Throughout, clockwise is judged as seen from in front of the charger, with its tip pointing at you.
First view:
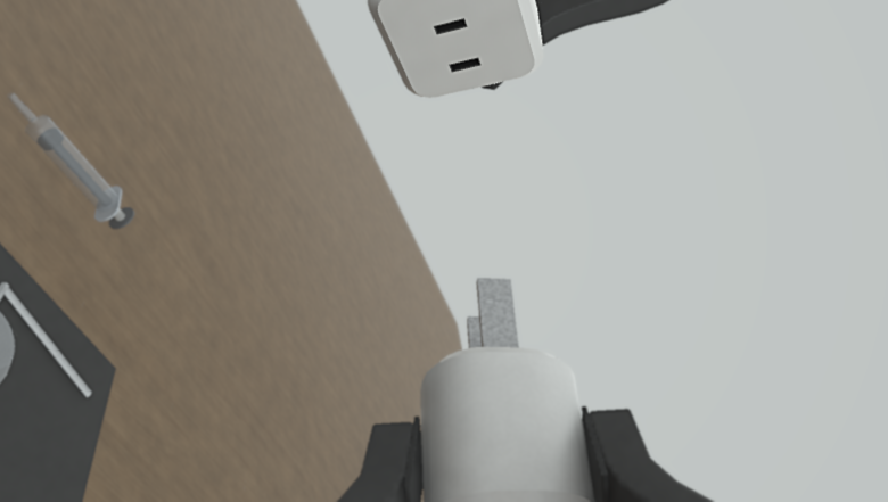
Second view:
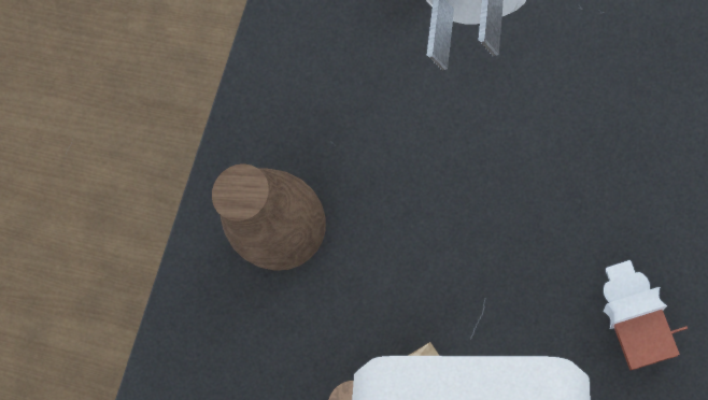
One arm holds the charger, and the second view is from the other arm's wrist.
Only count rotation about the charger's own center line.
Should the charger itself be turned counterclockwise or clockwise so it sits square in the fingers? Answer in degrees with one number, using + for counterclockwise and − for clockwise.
-12

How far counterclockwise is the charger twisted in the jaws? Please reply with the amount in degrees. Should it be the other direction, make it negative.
12
